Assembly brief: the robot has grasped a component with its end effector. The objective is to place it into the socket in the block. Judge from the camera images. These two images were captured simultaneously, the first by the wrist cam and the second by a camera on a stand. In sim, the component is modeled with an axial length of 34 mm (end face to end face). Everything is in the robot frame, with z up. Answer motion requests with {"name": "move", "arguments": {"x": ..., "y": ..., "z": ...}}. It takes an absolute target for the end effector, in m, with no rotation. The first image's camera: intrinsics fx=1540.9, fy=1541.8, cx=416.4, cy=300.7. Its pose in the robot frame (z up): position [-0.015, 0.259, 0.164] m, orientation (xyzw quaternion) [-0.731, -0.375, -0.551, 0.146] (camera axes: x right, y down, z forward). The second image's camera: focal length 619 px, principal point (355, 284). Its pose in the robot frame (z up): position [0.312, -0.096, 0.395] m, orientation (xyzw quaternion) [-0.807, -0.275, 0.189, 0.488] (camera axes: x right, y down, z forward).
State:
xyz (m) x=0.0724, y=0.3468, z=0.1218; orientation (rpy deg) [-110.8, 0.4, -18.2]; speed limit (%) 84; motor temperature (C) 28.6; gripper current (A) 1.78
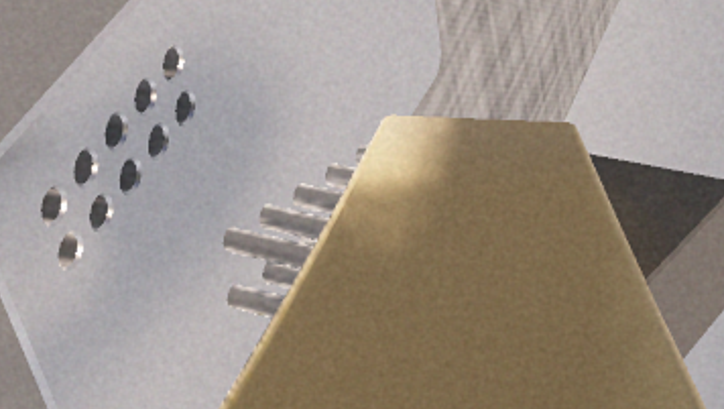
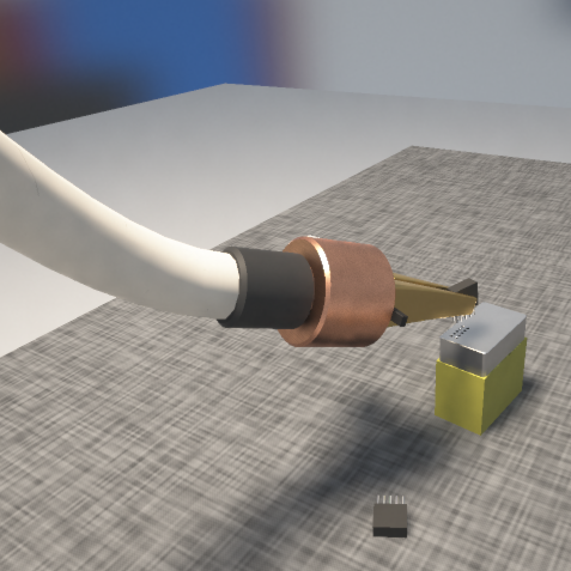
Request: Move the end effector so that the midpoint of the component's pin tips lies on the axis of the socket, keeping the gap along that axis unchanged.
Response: {"name": "move", "arguments": {"x": 0.0687, "y": 0.3470, "z": 0.1218}}
